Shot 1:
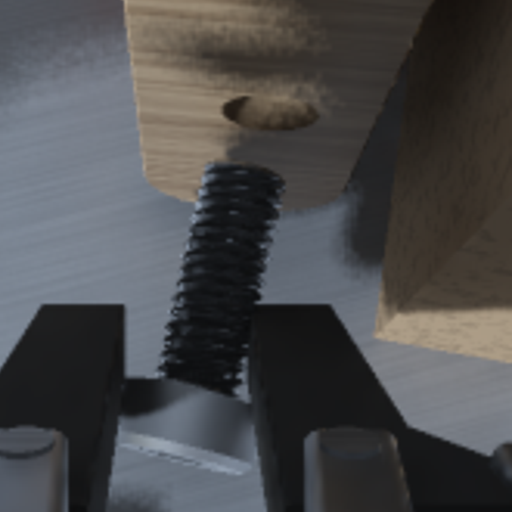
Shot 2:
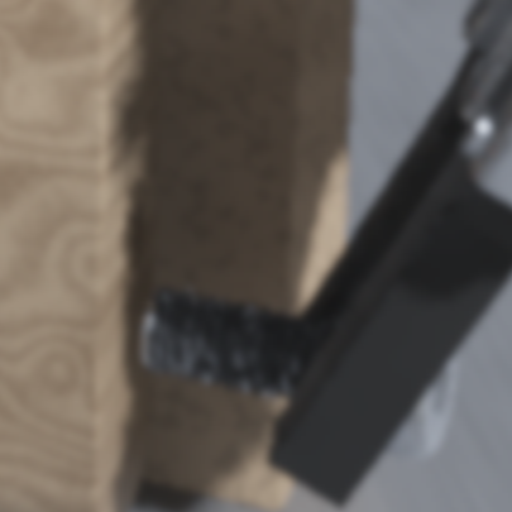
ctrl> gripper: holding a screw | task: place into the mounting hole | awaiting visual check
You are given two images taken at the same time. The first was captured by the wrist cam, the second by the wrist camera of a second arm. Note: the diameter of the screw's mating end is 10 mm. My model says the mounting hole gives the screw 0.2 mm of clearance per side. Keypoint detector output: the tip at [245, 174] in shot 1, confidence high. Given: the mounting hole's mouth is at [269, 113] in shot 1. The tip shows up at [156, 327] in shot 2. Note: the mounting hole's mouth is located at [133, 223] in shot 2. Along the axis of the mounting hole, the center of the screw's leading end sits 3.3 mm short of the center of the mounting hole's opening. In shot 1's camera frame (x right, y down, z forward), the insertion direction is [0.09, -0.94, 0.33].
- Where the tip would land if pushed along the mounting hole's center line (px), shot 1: [247, 147]
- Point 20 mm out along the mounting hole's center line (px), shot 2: [310, 246]
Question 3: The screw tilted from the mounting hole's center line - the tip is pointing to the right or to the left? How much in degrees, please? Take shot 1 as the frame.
Right, 8°
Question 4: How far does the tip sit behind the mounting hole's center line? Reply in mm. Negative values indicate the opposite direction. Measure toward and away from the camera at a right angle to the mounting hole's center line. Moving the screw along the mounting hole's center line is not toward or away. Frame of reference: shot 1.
11.5
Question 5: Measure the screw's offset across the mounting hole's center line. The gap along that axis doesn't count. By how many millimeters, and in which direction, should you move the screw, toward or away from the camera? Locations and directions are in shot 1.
11.5 mm toward the camera
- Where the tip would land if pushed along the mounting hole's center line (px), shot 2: [127, 323]
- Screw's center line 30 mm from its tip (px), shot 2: [418, 385]
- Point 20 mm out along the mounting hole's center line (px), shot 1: [257, 298]
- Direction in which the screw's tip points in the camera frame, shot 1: [0.23, -0.92, 0.32]
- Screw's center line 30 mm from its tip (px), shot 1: [185, 435]
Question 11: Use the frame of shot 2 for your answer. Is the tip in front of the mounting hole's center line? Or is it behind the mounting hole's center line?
Behind
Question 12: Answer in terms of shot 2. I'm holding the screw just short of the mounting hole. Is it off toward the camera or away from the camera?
It's off away from the camera.
